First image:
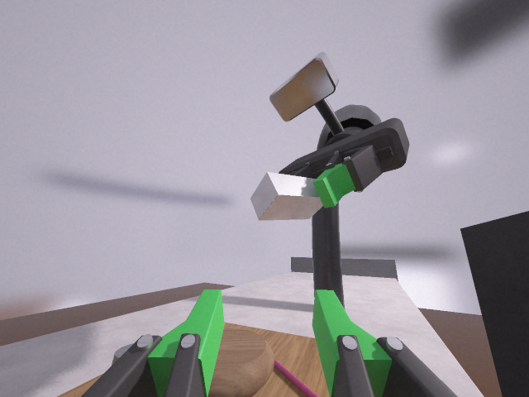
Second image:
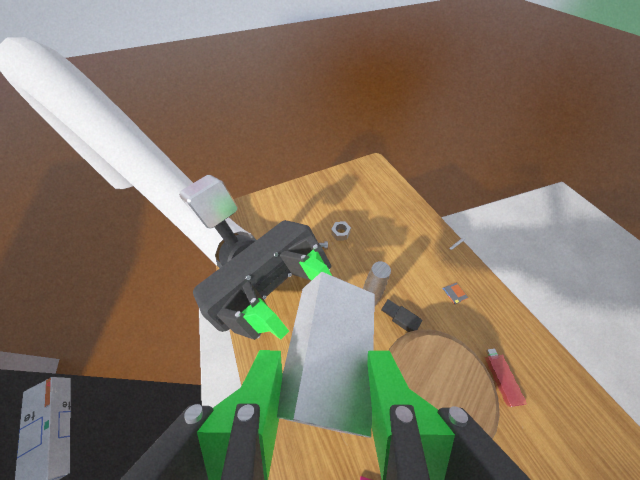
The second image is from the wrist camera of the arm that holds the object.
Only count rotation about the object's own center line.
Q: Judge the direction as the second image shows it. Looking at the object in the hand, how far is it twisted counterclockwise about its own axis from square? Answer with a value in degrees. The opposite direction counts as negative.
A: -28

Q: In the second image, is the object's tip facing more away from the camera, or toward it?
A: away

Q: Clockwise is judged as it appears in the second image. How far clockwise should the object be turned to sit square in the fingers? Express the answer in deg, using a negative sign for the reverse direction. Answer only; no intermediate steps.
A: -28

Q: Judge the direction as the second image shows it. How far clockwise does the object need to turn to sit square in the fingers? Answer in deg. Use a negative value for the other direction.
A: -28
